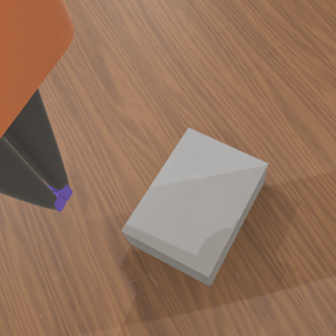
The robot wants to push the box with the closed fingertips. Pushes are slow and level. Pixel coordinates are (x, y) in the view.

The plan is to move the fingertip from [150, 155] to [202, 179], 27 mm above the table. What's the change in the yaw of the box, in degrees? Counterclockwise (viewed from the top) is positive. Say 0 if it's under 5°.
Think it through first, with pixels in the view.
In the view, it goes mostly right.
The center of mass is at [199, 204]. Projected to the push's height, it's at [198, 200].
The push's line passes above the center of mass.
Pushing right, above the center of mass, turns it clockwise.
Answer: -14
